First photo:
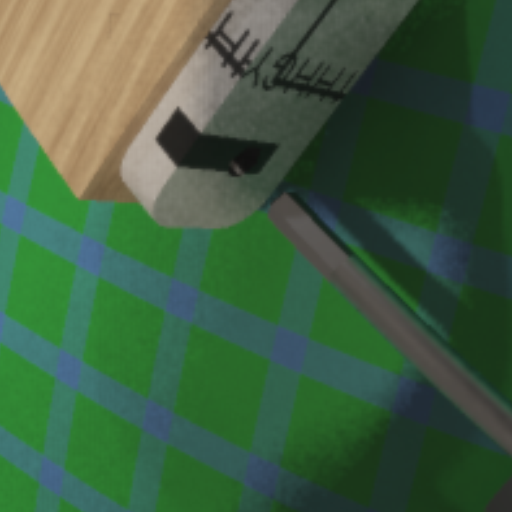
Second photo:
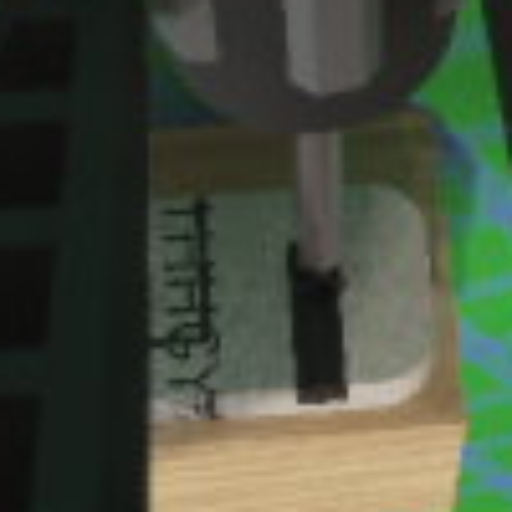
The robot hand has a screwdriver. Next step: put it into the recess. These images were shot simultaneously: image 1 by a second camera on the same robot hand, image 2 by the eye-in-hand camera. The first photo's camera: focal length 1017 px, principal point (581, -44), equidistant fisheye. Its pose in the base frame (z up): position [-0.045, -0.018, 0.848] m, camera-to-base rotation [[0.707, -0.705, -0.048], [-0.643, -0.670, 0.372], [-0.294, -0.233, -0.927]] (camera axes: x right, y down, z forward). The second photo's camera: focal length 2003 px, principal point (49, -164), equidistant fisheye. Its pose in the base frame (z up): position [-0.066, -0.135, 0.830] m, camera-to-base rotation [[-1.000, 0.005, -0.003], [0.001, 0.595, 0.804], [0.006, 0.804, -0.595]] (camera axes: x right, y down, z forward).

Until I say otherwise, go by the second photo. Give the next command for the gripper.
It's lined up and straight, so guide it straight in.
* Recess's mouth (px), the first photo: (244, 161)
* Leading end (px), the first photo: (280, 203)
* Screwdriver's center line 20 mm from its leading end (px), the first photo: (413, 337)
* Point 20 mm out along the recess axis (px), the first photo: (365, 293)
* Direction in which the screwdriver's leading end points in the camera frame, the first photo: [-0.74, -0.58, 0.34]
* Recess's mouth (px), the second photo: (321, 281)
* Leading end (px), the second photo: (320, 254)
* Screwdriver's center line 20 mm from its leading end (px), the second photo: (314, 141)
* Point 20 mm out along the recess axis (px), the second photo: (317, 183)
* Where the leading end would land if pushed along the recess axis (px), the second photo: (321, 284)
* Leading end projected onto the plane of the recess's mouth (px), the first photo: (242, 161)
